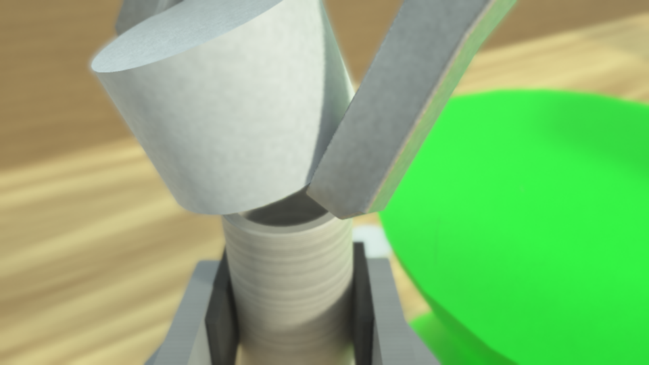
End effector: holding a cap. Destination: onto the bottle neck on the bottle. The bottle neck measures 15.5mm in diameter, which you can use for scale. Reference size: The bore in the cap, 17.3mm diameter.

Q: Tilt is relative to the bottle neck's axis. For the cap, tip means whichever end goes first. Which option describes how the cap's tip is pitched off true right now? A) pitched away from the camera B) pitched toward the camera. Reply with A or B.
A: B
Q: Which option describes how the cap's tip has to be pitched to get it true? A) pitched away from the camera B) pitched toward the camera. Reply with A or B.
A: A
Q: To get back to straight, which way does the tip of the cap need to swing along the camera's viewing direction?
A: Away from the camera
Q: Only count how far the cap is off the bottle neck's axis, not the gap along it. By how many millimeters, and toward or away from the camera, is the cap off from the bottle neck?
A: 2 mm toward the camera.
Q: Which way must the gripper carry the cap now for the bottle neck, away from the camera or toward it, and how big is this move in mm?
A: Away from the camera, 2 mm.
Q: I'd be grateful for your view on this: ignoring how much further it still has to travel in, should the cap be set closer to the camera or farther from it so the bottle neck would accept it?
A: farther
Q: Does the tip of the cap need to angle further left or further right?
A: Further left
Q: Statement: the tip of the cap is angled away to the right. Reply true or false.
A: true
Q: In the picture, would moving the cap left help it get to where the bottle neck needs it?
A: No
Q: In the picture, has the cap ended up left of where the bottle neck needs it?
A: Yes
